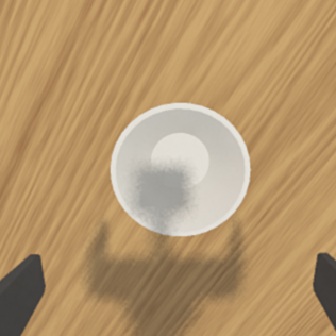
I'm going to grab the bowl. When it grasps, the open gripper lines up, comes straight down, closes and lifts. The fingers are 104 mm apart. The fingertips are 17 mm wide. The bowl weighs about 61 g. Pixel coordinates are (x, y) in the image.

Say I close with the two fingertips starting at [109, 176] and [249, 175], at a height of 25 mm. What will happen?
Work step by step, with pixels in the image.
Way in: clear.
The fingers overlap it by 12 mm from their tips.
Width at the pads: 96 mm
Once gripped, the pads press on it head-on.
Weight: about 61 g
Center of mass: [180, 166], 5 mm horizontally from the middle of where it's gripped
The pads can hold that.
Answer: It's held firmly, and lifts cleanly.
